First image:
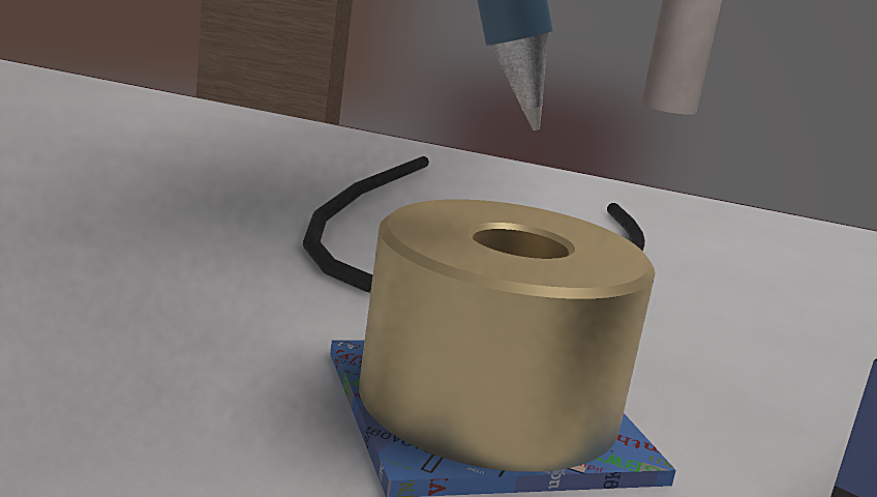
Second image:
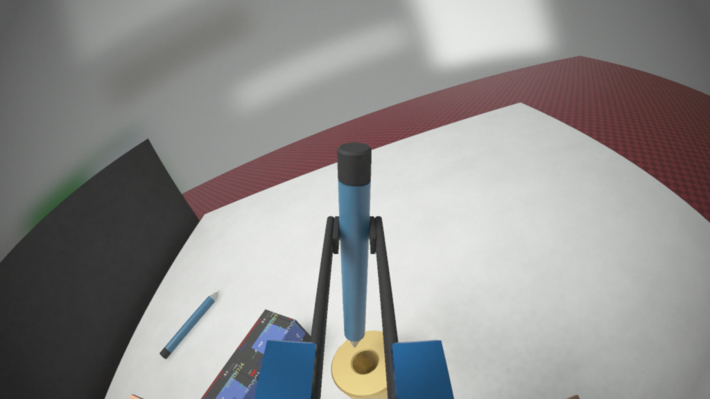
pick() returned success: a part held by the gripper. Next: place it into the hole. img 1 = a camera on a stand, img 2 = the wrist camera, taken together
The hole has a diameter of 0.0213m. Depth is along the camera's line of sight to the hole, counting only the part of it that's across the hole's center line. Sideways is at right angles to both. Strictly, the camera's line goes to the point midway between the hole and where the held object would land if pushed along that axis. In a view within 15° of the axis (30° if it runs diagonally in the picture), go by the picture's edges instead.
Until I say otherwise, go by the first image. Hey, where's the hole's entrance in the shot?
(521, 239)

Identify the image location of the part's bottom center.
(536, 129)

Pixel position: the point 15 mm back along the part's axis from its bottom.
(523, 58)

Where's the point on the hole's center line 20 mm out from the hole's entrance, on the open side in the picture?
(537, 150)

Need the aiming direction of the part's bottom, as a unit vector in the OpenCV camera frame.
[0.21, 0.95, 0.24]

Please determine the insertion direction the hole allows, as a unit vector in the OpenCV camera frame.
[-0.14, 0.94, 0.31]

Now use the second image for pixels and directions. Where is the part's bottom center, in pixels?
(354, 347)

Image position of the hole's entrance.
(364, 361)

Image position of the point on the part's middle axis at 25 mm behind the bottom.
(354, 328)

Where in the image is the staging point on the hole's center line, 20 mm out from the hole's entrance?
(355, 350)

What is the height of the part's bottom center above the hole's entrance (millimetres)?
24.4

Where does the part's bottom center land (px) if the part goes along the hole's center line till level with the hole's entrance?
(365, 360)

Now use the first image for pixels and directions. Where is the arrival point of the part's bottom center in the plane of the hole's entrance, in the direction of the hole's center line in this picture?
(517, 239)

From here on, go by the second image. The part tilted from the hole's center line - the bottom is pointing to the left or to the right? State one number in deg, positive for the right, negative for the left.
-18

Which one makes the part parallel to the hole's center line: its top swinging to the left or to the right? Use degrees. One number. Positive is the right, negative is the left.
-18

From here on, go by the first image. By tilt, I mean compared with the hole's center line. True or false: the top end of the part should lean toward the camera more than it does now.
True

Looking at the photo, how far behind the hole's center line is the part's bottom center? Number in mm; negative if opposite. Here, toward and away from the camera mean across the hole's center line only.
-0.6
